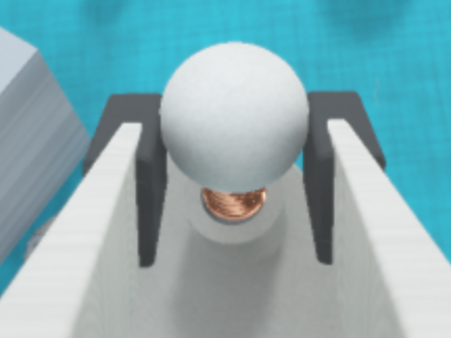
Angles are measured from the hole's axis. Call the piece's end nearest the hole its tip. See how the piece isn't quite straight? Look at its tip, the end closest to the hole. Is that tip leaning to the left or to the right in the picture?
Left
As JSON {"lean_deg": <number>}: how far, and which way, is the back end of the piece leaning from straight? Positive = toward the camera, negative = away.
{"lean_deg": -5}
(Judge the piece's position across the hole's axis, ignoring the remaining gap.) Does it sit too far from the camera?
No.
